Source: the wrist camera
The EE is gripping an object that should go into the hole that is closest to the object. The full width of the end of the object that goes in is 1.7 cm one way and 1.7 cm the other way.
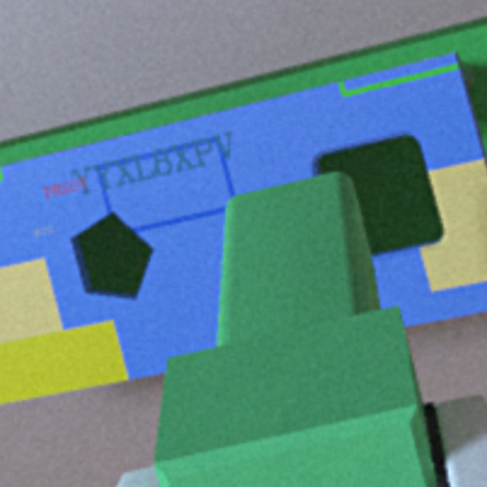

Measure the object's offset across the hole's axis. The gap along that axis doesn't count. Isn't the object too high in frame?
Yes

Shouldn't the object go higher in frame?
No

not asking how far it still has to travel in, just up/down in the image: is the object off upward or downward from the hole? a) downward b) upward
b

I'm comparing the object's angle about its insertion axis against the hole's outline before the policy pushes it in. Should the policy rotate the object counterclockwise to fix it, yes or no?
Yes.

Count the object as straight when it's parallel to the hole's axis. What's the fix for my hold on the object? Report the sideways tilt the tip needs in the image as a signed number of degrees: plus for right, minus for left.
18°

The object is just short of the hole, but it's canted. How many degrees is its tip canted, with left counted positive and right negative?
+18°

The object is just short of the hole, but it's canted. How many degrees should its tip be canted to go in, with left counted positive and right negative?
-18°

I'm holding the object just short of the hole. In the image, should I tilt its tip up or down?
Down

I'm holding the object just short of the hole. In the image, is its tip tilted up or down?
Up

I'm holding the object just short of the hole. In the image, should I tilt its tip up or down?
Down

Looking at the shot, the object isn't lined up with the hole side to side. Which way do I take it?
Right

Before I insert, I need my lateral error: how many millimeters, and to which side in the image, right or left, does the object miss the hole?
1.9 mm, left
